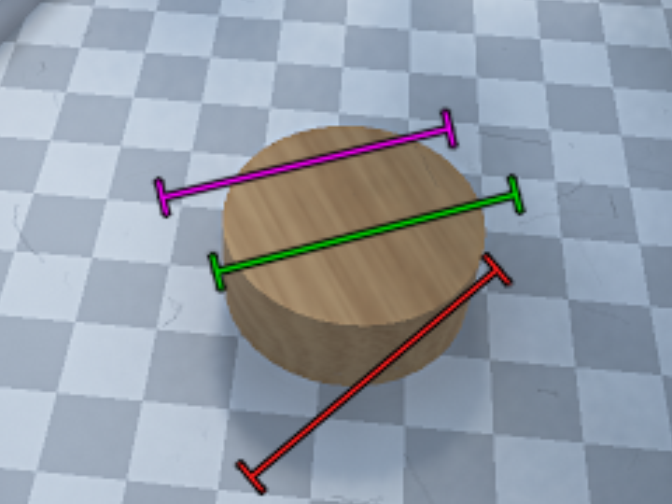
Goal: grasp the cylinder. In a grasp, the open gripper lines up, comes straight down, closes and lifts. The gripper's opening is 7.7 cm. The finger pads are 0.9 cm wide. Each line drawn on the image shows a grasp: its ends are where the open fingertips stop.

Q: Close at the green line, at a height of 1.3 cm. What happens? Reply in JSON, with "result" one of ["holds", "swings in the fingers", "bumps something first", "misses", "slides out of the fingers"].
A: {"result": "holds"}
